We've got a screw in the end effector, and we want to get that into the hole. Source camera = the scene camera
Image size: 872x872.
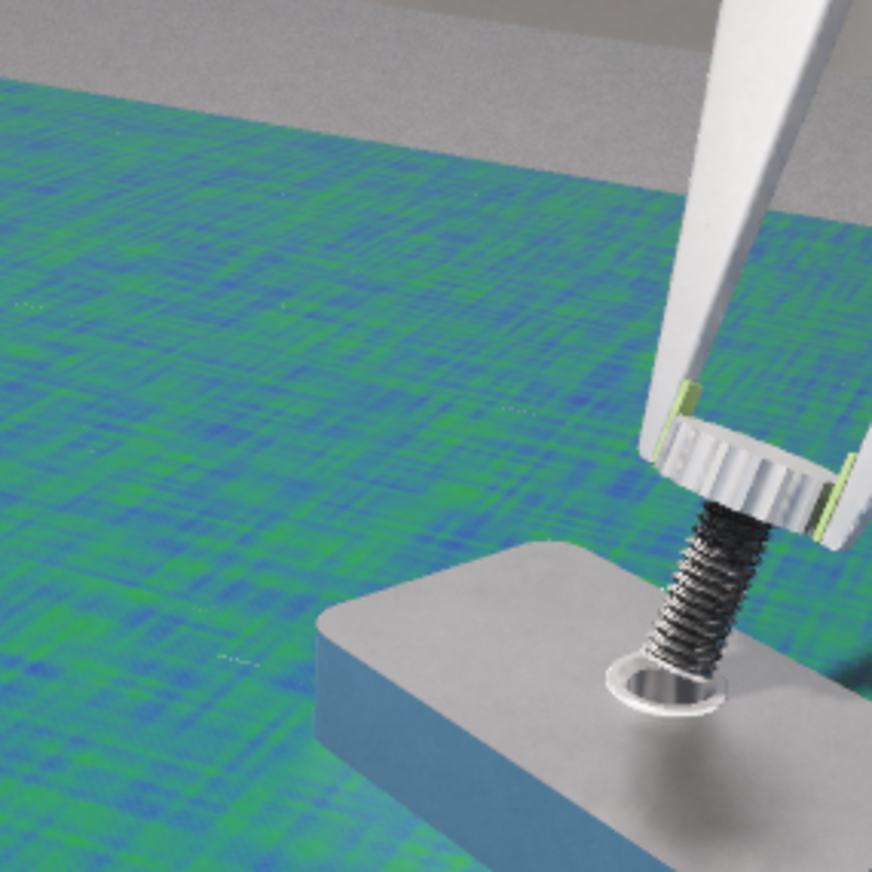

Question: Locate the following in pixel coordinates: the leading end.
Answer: (676, 666)

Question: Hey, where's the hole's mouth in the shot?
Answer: (667, 679)

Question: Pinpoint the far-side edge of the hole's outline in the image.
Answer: (670, 660)

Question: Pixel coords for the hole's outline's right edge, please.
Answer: (707, 684)

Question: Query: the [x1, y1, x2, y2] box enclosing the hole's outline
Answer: [628, 659, 707, 700]

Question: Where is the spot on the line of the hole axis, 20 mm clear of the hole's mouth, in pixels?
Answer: (680, 591)

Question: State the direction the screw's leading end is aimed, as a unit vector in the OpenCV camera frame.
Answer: [-0.35, 0.90, 0.25]

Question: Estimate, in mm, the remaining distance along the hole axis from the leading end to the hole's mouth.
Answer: 3.8 mm

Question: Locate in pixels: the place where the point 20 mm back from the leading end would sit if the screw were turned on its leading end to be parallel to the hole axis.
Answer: (688, 577)

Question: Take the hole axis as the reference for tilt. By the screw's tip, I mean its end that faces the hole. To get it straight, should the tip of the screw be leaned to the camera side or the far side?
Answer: Lean it 16.6° to the far side.

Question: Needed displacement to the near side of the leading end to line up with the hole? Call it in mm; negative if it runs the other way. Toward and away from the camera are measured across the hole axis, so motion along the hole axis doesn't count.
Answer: -1.0

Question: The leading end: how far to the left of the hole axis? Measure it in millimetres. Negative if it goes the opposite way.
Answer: -1.3

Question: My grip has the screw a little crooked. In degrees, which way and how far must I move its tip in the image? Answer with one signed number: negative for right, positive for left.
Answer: -14.3°

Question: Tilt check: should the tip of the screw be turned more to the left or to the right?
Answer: right
